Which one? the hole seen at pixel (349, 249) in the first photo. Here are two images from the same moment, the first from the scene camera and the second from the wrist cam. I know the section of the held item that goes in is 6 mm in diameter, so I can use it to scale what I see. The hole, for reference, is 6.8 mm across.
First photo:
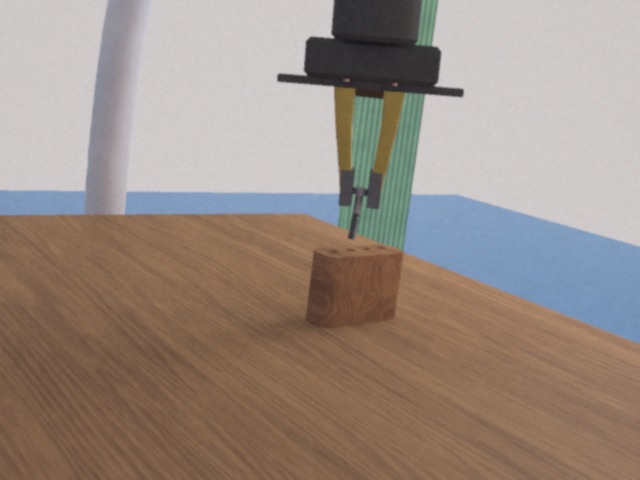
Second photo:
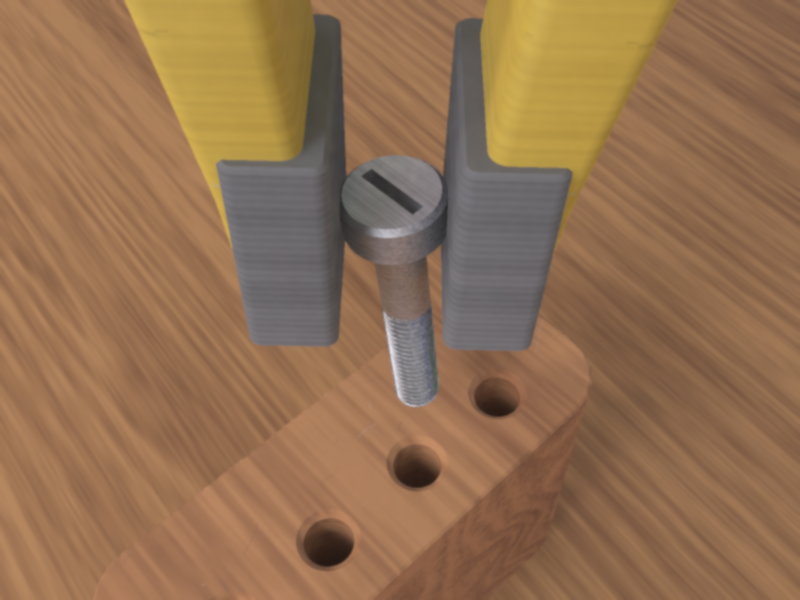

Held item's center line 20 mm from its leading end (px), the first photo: (356, 212)
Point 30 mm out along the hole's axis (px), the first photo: (354, 210)
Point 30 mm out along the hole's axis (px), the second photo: (417, 342)

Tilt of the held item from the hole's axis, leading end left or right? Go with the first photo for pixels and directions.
Left
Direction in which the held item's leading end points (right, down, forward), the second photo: [0.08, 0.60, 0.80]

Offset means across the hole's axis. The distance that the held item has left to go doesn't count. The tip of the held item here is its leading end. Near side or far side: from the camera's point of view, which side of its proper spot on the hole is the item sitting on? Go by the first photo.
Near side
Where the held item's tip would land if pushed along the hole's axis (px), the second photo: (417, 424)
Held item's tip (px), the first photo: (350, 238)
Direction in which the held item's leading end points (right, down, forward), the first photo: [-0.18, 0.96, 0.21]
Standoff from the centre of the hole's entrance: 9.8 mm
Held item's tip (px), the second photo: (417, 389)
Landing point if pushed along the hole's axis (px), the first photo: (349, 251)

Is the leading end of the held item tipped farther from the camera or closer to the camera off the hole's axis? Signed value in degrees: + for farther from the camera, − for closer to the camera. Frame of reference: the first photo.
0.0
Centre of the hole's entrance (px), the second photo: (417, 462)
